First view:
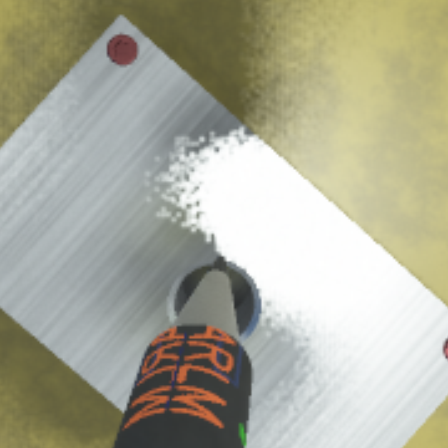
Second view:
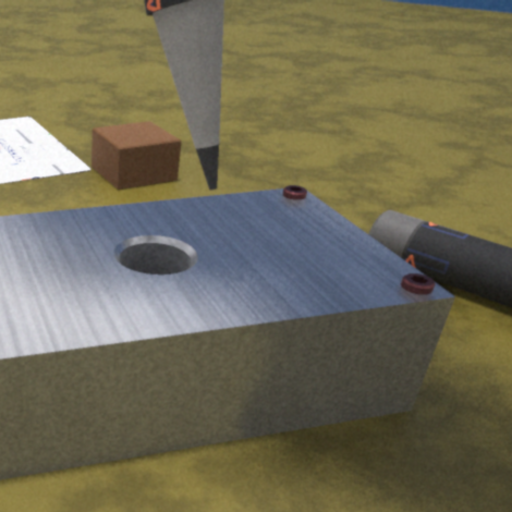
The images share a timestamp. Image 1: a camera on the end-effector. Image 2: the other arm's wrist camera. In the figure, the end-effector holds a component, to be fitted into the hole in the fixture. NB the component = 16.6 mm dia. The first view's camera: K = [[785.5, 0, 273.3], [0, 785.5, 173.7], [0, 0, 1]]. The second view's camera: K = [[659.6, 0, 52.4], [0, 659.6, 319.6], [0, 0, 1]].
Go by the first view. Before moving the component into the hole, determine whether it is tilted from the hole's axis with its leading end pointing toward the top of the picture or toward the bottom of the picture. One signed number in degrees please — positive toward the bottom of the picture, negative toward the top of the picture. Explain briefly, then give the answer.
Leading end at [221, 259]
50 mm back along its center line: [184, 429]
If it were straight, that would be at [218, 315]
The difference has a component of 119.7 px toward the bottom of the picture
At about 7.56 px/mm, that's 119.7 / 7.56 = 15.8 mm
Its back end leans asin(15.8 / 50) = 18° that way, so its leading end points toward the top of the picture
Answer: -18
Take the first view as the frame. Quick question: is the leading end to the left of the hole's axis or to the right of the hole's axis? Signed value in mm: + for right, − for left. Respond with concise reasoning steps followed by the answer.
Leading end at [221, 259], hole at [214, 305]
Gap along the axis ≈ 20.6 mm
Pushed straight in, it lands at [221, 245]
Its miss has a component of 7.4 px right
Scale that way ≈ 4.58 px/mm
Offset = 7.4 / 4.58 = 1.6 mm
Answer: 1.6
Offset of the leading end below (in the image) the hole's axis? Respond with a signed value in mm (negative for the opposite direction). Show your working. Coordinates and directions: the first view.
Leading end at [221, 259], hole at [214, 305]
Gap along the axis ≈ 20.6 mm
Pushed straight in, it lands at [221, 245]
Its miss has a component of 60.1 px toward the top of the picture
Scale that way ≈ 4.54 px/mm
Offset = 60.1 / 4.54 = 13.2 mm
Answer: -13.2
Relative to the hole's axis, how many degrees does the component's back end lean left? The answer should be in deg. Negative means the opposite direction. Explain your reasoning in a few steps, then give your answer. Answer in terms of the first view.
Leading end at [221, 259]
50 mm back along its center line: [184, 429]
If it were straight, that would be at [218, 315]
The difference has a component of 34.9 px left
At about 7.66 px/mm, that's 34.9 / 7.66 = 4.6 mm
Its back end leans asin(4.6 / 50) = 5° that way, so its leading end points right
Answer: 5
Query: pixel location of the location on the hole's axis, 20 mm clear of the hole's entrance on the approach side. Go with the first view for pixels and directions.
[213, 326]
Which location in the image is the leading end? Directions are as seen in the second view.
[213, 189]
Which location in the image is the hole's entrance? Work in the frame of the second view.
[155, 254]
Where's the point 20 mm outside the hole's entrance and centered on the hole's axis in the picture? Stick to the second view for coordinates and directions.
[162, 176]
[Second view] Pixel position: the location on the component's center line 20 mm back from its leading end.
[200, 93]
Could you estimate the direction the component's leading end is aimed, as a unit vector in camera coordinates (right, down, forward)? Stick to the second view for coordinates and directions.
[0.21, 0.93, 0.31]
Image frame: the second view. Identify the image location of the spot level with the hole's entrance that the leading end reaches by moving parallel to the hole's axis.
[202, 272]
